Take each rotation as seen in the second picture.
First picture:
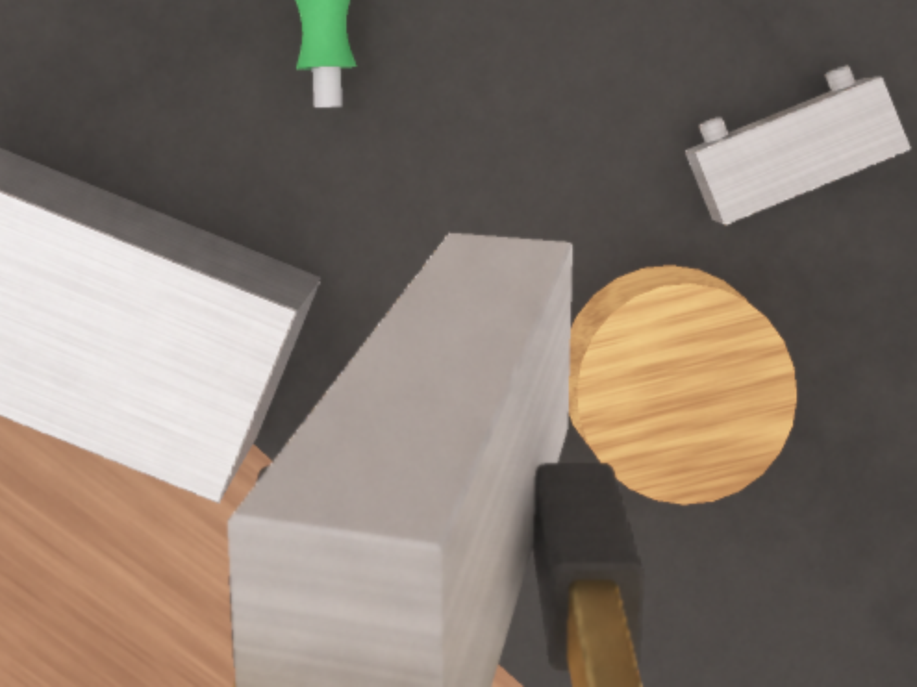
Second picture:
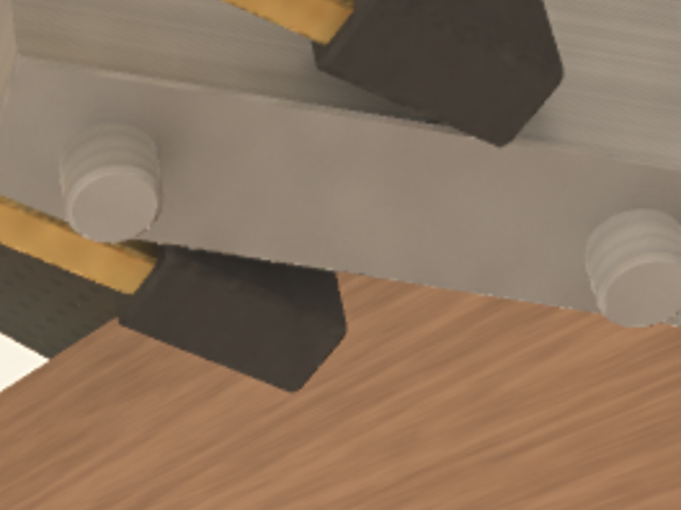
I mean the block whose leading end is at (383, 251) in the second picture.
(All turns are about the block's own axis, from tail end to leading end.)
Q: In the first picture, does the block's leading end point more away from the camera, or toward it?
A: Away
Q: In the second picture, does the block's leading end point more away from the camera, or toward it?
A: Toward
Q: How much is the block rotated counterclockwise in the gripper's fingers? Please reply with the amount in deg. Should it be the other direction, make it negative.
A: 15
